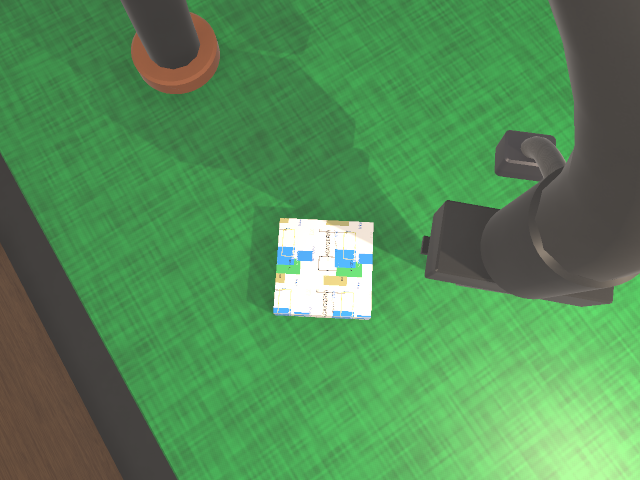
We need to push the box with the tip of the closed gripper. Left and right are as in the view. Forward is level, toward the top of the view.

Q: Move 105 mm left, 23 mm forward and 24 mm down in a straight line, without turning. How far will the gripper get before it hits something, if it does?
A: About 76 mm
